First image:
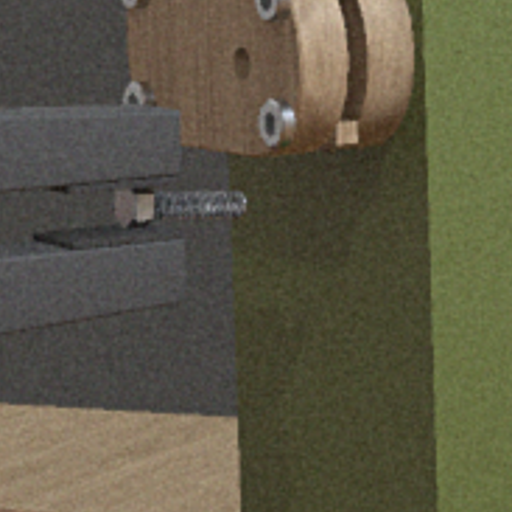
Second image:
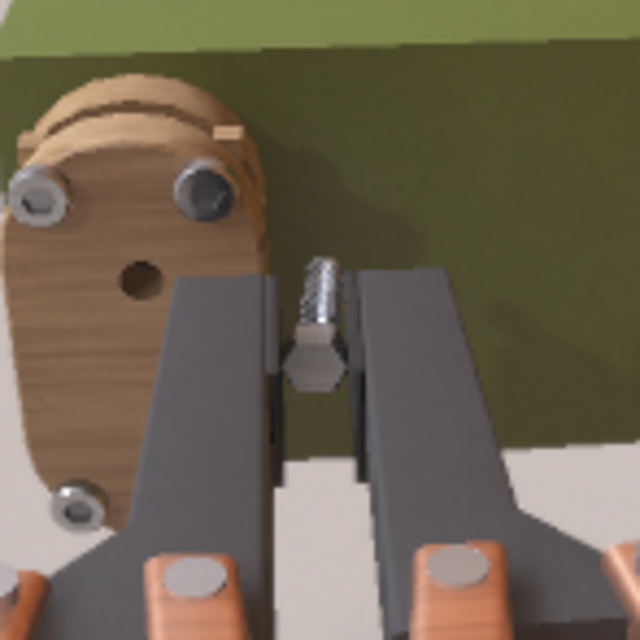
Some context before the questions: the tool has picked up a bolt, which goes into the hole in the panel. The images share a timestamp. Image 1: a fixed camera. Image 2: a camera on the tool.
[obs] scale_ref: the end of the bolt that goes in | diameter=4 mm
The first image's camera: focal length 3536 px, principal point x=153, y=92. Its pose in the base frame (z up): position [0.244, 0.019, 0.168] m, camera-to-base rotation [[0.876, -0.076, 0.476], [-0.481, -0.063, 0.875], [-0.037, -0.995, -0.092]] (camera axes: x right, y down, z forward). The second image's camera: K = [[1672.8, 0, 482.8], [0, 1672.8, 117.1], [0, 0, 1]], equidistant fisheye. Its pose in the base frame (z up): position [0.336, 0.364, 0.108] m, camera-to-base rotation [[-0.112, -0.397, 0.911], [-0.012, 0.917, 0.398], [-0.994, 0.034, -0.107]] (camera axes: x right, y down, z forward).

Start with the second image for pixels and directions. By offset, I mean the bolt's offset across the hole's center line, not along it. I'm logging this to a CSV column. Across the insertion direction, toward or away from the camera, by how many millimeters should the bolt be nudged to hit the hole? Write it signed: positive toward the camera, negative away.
-3.0
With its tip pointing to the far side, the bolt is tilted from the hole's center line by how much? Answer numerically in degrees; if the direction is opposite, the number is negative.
-1
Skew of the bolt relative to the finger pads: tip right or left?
right
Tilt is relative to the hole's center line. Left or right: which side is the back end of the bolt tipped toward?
Left
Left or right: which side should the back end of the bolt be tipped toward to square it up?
Right
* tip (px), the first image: x=239, y=204
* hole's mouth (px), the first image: x=241, y=63
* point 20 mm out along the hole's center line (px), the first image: x=117, y=74
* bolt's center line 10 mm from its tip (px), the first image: x=177, y=204
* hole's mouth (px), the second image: x=141, y=281
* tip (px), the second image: x=325, y=273
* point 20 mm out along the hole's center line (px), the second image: x=127, y=381
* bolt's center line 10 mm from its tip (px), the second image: x=319, y=321
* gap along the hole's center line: 1.7 mm
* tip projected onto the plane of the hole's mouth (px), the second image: x=325, y=265
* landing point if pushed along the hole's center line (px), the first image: x=250, y=203
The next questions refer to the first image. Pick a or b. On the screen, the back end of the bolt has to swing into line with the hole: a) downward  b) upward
a
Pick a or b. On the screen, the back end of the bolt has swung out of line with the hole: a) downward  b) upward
b
